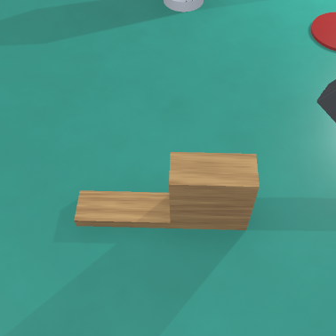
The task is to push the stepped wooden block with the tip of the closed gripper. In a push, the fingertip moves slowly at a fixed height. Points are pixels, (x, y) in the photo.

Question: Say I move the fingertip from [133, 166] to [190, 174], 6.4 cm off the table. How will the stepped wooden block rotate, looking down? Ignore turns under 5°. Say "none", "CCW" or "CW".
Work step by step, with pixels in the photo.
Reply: In the photo, it goes mostly right.
The center of mass is at [196, 195]. Projected to the push's height, it's at [198, 175].
The push's line passes through the center of mass.
Pushing right, through the center of mass, slides it with almost no turn.
Answer: none
